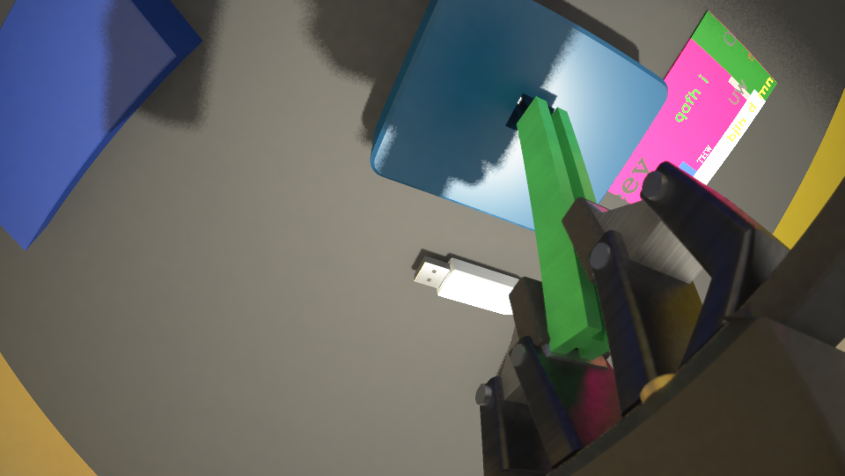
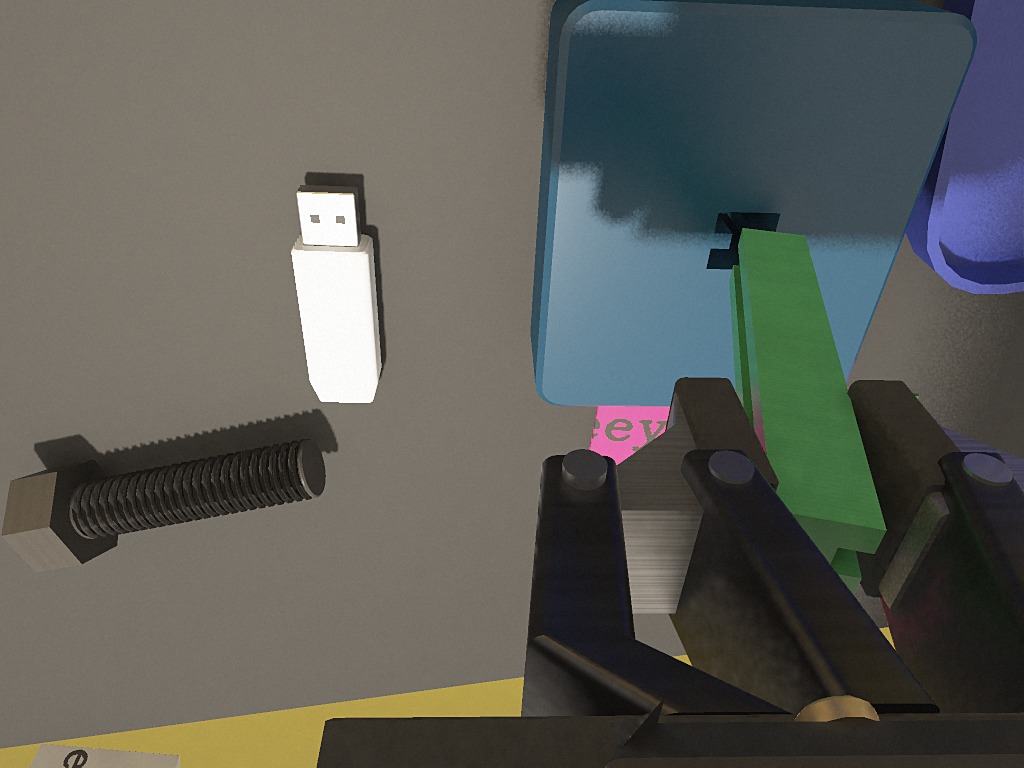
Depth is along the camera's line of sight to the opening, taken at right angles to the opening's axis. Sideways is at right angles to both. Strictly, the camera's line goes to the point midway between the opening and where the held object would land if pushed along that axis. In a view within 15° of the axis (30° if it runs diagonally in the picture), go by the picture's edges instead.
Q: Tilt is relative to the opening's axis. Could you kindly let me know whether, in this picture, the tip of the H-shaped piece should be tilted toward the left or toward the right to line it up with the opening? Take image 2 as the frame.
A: The tip should be tilted toward the left.

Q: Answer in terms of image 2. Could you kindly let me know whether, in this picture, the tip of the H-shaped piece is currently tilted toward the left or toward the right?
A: The tip is tilted toward the right.

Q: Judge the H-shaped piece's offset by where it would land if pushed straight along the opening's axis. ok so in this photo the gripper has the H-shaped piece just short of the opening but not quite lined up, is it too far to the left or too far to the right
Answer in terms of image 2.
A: too far to the right

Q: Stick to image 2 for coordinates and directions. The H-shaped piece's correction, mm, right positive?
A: -1.6 mm

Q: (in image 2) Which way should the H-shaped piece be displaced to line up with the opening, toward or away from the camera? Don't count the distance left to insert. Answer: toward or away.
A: toward

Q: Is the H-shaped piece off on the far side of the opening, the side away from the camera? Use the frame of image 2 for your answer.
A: Yes
